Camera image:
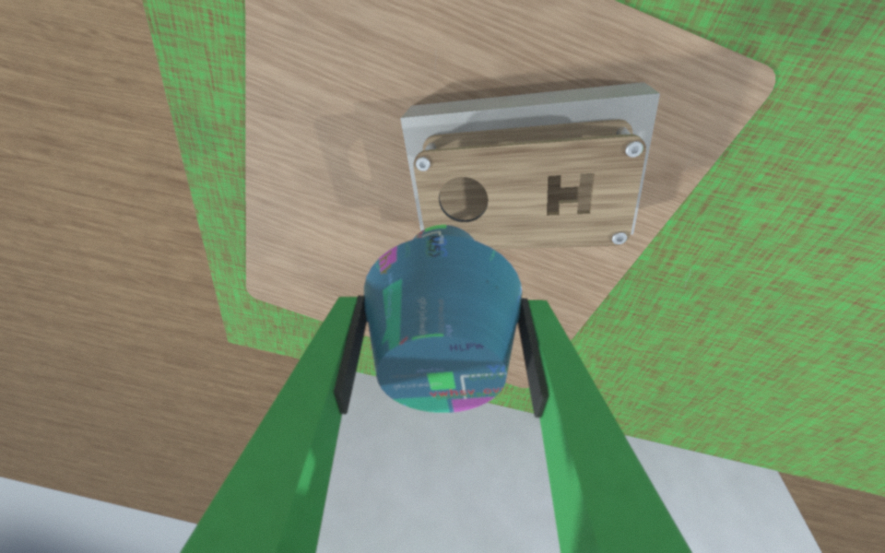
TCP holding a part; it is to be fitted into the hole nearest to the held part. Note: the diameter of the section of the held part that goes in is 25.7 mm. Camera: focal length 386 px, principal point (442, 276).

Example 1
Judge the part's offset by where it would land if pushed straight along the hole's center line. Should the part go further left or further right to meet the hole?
right
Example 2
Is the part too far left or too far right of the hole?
left
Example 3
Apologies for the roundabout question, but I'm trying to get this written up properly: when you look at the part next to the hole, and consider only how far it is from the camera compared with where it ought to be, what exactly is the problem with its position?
It's too close to the camera
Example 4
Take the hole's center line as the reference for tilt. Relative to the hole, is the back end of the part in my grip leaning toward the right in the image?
Yes
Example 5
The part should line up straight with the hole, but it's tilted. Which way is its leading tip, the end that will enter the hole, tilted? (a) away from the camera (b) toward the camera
b
